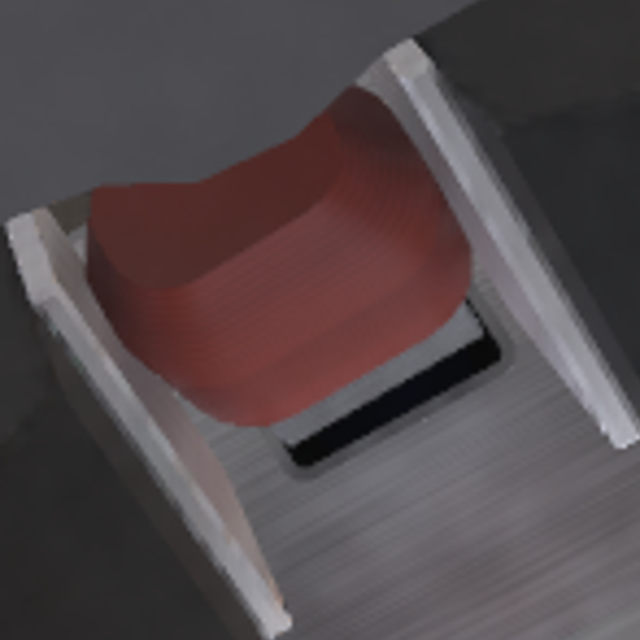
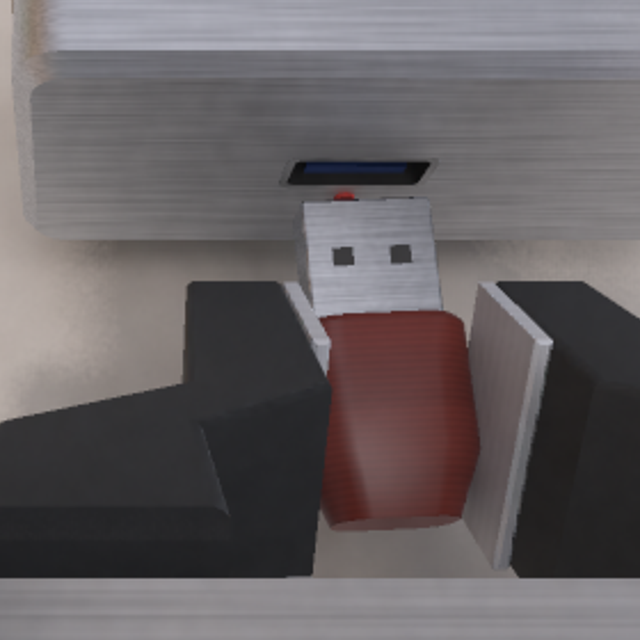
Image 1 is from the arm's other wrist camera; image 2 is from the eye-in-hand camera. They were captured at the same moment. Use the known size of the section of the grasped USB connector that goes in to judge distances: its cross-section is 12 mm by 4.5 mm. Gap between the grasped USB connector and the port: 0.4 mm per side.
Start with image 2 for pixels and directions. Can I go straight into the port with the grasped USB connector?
Not yet. Swing the grasped USB connector's rear end 2.8° left, pivoting on its leading end. Then push it straight in.
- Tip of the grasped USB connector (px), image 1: x=365, y=358
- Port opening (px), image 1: x=378, y=377
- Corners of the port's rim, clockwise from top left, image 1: x=255, y=396, x=457, y=281, x=507, y=357, x=299, y=473
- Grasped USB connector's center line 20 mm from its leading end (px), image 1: x=272, y=250
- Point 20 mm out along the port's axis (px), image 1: x=301, y=259
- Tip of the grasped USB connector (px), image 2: x=359, y=208
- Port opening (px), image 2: x=357, y=173
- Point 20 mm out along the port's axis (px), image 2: x=369, y=376
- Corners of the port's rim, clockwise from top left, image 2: x=295, y=160, x=433, y=160, x=416, y=184, x=285, y=184
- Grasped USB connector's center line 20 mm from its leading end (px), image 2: x=382, y=412
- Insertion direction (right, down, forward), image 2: [0.00, -0.98, 0.21]
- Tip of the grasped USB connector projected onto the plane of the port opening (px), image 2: x=357, y=173
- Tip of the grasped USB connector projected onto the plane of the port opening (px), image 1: x=378, y=377
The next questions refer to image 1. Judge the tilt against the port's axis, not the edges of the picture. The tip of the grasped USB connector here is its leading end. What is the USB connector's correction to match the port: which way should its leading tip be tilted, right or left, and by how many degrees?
Left, 1.9 degrees
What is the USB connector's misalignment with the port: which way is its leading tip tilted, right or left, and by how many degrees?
Right, 1.9 degrees
